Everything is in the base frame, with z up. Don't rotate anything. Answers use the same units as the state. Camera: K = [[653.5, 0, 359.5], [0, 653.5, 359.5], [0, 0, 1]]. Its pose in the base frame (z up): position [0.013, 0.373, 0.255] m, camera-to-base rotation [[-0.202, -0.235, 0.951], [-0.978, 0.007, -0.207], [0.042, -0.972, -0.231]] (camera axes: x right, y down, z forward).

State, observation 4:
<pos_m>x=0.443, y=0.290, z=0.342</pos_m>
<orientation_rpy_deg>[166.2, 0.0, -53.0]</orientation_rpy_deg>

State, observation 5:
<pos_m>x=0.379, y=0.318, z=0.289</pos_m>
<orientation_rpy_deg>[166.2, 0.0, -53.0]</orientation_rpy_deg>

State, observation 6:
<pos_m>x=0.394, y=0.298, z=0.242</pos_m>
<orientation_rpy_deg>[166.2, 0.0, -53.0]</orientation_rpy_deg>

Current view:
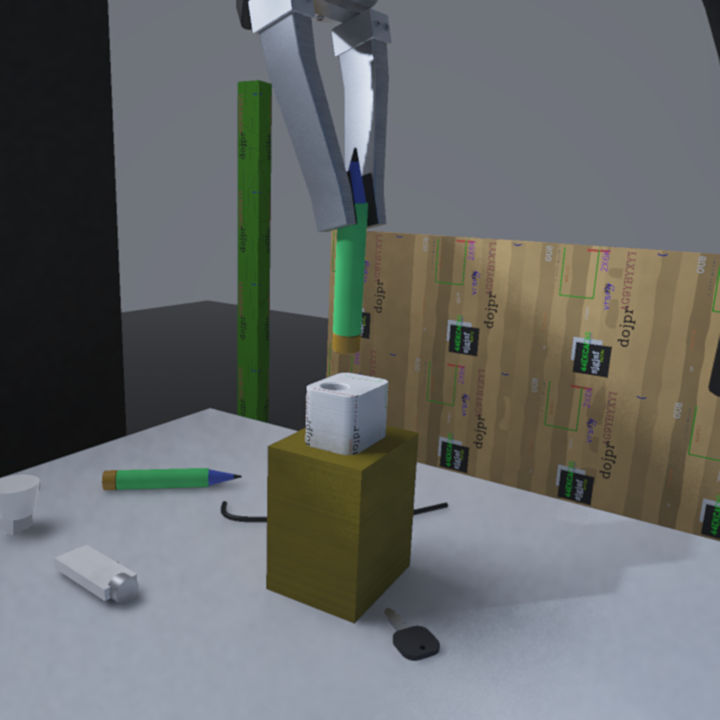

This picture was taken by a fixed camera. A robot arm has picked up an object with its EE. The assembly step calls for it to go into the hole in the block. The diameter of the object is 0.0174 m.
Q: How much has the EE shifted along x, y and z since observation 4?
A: x=-0.049, y=0.008, z=-0.100
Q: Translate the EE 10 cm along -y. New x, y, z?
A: x=0.394, y=0.198, z=0.242
